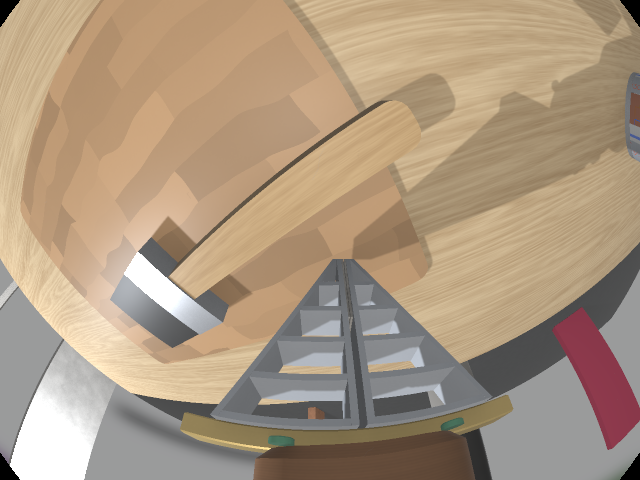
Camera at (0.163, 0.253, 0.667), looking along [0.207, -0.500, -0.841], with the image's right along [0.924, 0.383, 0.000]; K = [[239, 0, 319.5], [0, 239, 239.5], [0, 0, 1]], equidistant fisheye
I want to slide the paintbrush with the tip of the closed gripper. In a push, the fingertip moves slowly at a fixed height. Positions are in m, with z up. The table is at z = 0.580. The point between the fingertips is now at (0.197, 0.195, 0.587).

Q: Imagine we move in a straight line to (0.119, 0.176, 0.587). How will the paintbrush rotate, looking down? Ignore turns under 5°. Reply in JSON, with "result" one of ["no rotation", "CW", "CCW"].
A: {"result": "CCW"}

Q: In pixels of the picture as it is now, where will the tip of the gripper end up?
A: (170, 244)

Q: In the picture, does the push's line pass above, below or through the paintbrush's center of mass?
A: Above it
